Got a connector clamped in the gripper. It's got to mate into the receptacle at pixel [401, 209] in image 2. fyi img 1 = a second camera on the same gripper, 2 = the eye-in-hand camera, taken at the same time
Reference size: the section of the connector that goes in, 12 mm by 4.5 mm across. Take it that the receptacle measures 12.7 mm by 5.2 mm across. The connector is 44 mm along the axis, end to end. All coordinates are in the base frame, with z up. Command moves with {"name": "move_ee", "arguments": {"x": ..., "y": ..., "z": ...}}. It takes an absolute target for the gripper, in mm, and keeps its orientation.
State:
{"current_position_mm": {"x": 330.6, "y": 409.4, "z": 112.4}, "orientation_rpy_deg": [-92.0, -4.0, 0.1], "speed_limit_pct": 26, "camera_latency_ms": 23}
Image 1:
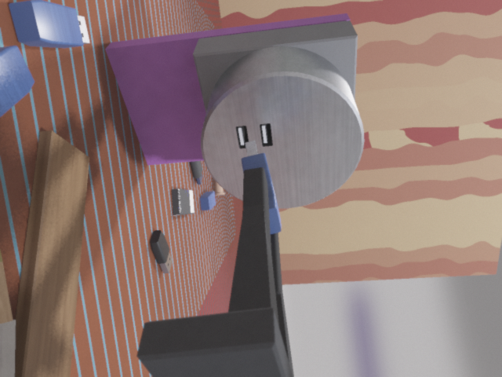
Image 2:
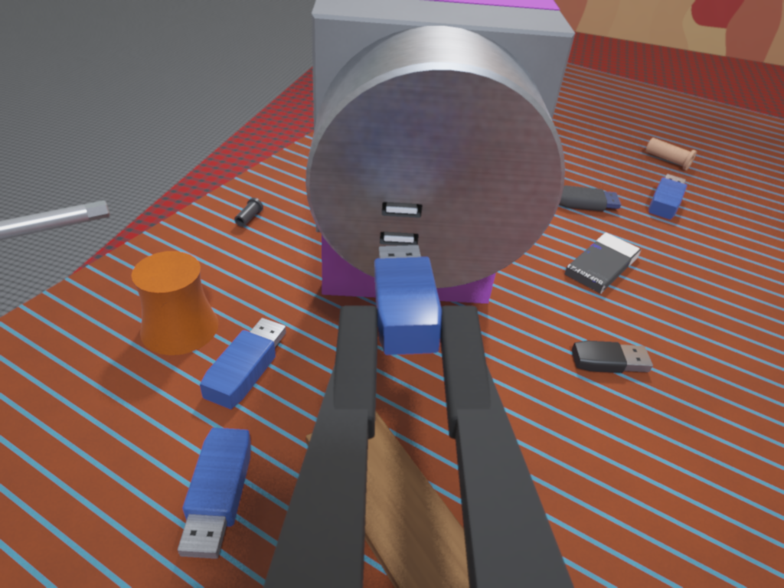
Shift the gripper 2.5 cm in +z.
{"name": "move_ee", "arguments": {"x": 330.6, "y": 409.4, "z": 137.4}}
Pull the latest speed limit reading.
26%
